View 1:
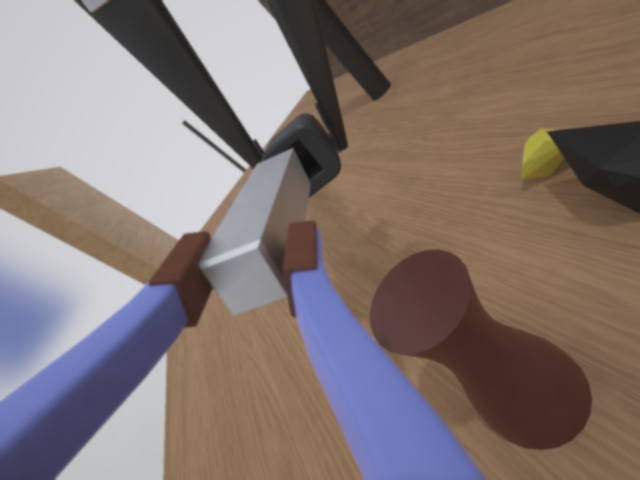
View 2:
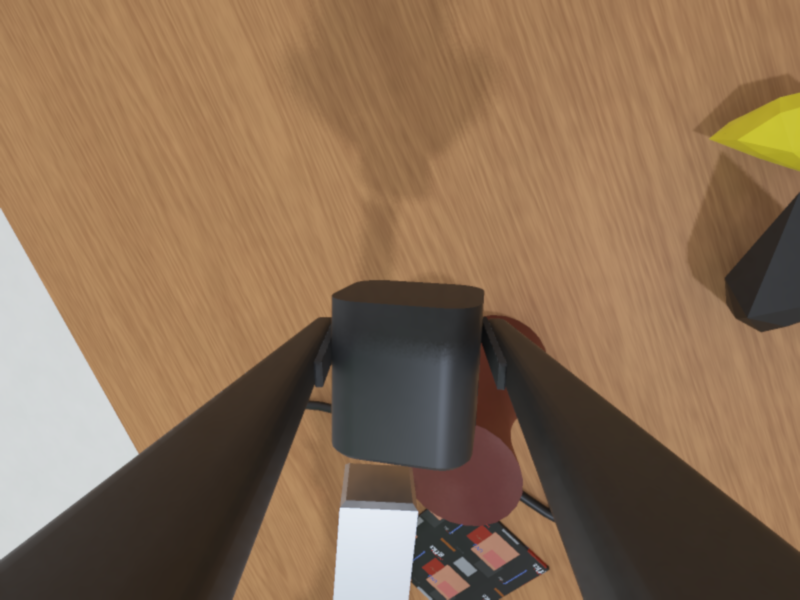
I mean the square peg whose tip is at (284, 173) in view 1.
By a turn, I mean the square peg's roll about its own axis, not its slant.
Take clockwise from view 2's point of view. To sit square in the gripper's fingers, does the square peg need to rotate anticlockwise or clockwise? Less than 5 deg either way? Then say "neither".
Anticlockwise
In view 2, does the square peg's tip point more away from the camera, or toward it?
Toward
